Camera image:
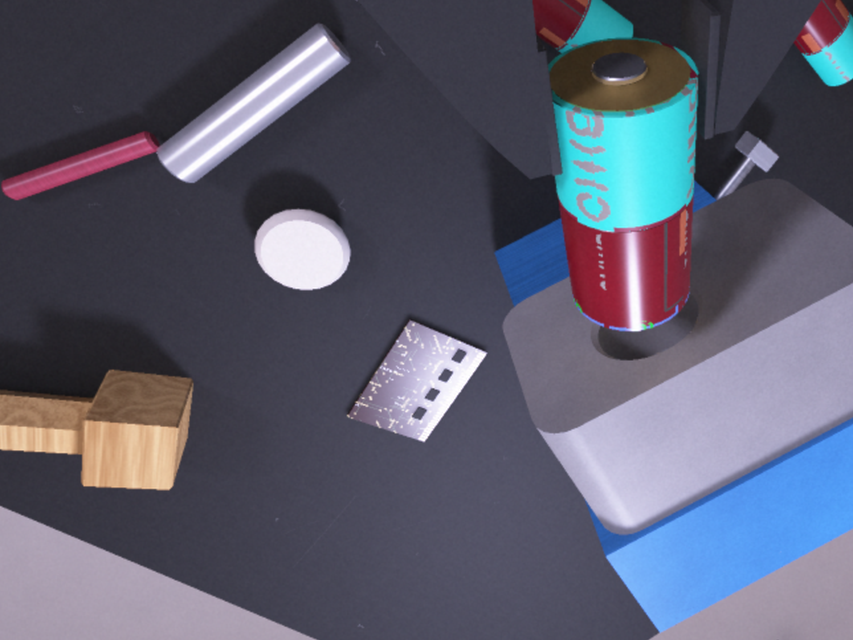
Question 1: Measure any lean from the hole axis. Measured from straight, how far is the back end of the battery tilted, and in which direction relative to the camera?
12°, toward the camera
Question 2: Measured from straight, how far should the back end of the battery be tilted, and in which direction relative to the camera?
12°, away from the camera
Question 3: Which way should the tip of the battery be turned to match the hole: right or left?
Right
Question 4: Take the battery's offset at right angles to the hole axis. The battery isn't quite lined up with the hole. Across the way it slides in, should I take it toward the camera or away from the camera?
away
